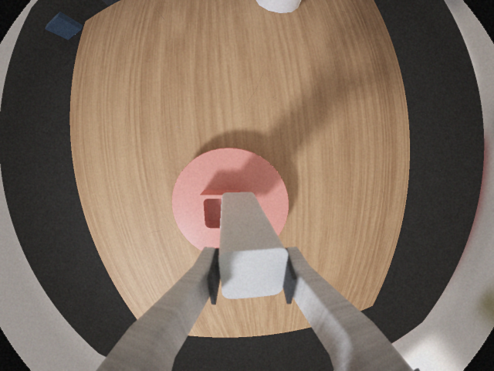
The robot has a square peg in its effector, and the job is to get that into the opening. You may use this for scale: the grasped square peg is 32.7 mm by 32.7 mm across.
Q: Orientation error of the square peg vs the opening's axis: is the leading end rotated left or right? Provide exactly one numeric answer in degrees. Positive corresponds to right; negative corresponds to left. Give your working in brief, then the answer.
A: Leading end at (238, 208)
50 mm back along its center line: (243, 231)
If it were straight, that would be at (237, 231)
The difference has a component of 6.2 px right
At about 1.35 px/mm, that's 6.2 / 1.35 = 4.6 mm
Its tail end leans asin(4.6 / 50) = 5° that way, so its leading end points left
Final answer: -5
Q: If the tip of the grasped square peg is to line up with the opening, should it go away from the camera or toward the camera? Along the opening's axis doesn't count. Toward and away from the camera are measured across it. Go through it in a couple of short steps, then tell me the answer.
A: Leading end at (238, 208), opening at (219, 214)
Gap along the axis ≈ 1.7 mm
Pushed straight in, it lands at (238, 207)
Its miss has a component of 10.1 px toward the camera
Scale that way ≈ 0.91 px/mm
Offset = 10.1 / 0.91 = 11.1 mm
Final answer: away
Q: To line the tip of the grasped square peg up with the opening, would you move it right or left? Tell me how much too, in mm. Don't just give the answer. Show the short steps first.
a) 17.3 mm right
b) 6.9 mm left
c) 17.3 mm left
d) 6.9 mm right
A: Leading end at (238, 208), opening at (219, 214)
Gap along the axis ≈ 1.7 mm
Pushed straight in, it lands at (238, 207)
Its miss has a component of 17.0 px right
Scale that way ≈ 0.98 px/mm
Offset = 17.0 / 0.98 = 17.3 mm
Final answer: c
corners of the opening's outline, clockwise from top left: (203, 198), (235, 198), (236, 228), (205, 228)
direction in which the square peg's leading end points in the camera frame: [-0.12, -0.23, 0.97]
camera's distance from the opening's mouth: 18.4 cm
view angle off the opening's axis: 23 deg
